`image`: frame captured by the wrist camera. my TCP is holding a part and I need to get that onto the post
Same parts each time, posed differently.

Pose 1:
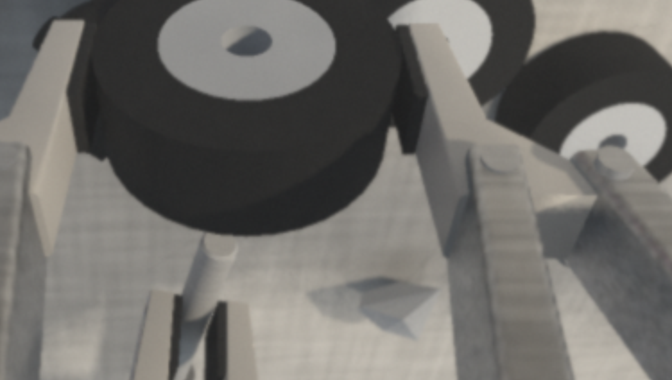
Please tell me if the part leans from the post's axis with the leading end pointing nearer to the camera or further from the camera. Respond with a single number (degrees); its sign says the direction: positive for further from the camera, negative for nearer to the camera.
4

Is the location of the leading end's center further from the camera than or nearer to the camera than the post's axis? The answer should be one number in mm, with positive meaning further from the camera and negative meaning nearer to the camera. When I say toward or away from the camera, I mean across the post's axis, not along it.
-2
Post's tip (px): [220, 242]
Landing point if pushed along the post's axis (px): [202, 245]

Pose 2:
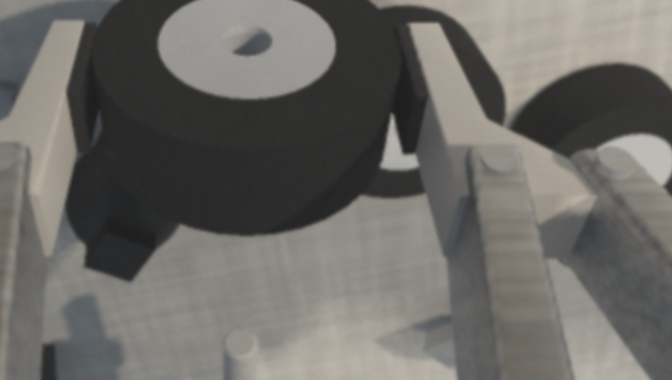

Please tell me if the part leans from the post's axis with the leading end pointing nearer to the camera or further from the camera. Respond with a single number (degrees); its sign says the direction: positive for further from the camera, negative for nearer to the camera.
0

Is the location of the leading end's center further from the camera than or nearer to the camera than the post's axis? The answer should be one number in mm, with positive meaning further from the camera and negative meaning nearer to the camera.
0
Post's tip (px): [240, 341]
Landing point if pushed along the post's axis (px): [240, 341]

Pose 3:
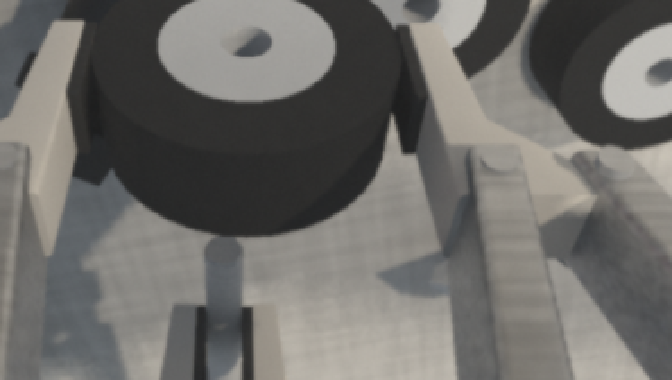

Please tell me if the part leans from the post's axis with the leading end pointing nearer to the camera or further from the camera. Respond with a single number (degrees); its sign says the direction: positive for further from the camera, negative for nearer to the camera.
0

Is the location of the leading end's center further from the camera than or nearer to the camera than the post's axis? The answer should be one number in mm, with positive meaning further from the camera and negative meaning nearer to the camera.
3
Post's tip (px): [224, 249]
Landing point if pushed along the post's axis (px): [242, 238]

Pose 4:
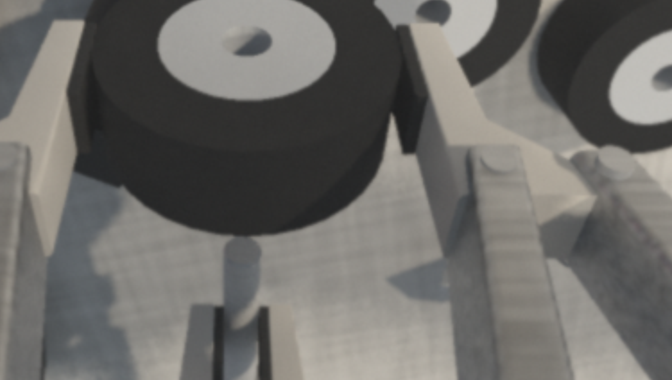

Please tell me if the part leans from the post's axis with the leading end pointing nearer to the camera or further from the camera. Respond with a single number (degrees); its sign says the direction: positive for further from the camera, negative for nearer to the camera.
0

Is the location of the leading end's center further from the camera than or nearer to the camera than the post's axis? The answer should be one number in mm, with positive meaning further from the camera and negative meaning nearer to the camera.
0
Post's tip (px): [242, 250]
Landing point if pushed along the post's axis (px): [242, 250]

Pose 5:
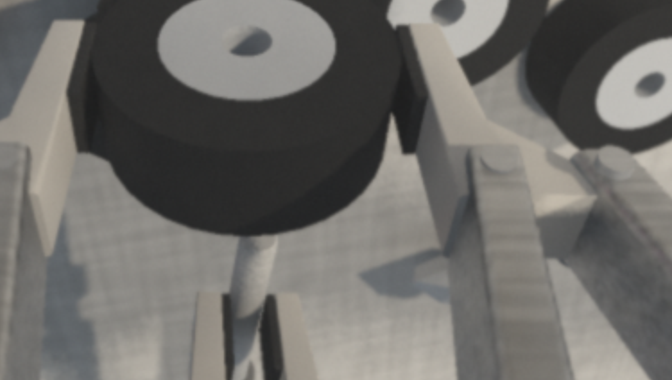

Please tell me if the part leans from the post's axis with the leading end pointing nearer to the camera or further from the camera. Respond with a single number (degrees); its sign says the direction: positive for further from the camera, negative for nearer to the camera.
1

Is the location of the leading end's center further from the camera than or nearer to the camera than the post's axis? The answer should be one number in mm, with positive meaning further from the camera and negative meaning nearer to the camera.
-2
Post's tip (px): [259, 236]
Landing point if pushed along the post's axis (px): [225, 238]

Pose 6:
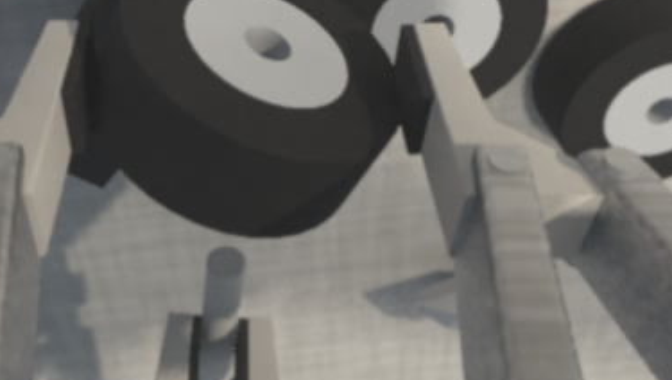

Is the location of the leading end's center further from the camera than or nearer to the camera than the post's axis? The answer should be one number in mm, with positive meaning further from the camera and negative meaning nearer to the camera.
4
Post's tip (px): [226, 260]
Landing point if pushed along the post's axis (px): [213, 242]

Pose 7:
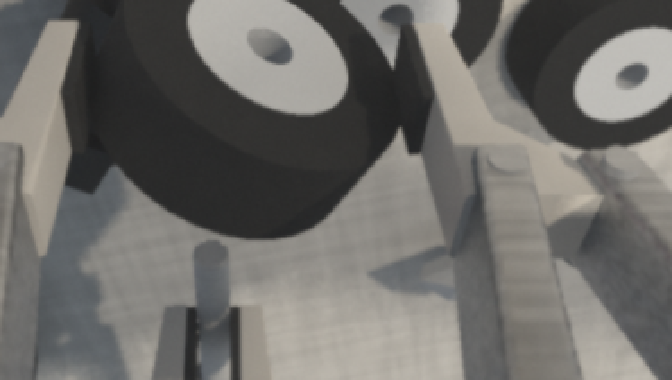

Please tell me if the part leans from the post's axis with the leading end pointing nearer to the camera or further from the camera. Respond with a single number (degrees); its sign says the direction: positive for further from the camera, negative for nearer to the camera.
4

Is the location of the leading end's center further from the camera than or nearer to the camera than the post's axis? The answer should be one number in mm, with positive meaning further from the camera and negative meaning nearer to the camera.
-1
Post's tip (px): [210, 253]
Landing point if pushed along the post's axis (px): [227, 258]

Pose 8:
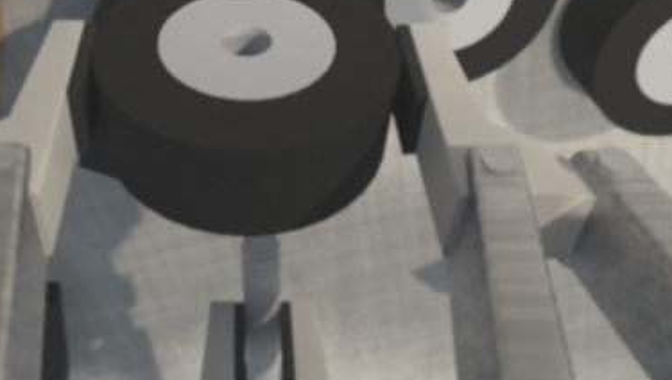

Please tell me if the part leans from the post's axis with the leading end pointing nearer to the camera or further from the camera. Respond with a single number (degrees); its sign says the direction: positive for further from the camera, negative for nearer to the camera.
0

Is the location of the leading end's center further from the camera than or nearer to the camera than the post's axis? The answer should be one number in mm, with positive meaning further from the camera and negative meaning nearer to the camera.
1
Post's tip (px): [260, 244]
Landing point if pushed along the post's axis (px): [249, 238]
